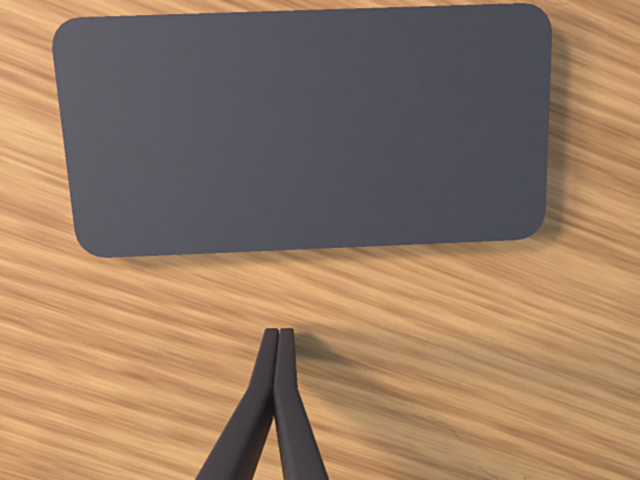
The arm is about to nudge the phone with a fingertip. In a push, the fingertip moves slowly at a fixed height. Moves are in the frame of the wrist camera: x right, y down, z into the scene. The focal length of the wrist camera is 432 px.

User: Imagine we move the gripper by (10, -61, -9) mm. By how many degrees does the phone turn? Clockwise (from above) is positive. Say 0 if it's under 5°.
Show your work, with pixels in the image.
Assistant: The push goes from (279, 344) to (307, 163).
In the image, it goes mostly up.
The center of mass is at (309, 135).
The push's line passes through the center of mass.
Pushing up, through the center of mass, slides it with almost no turn.
Answer: 0
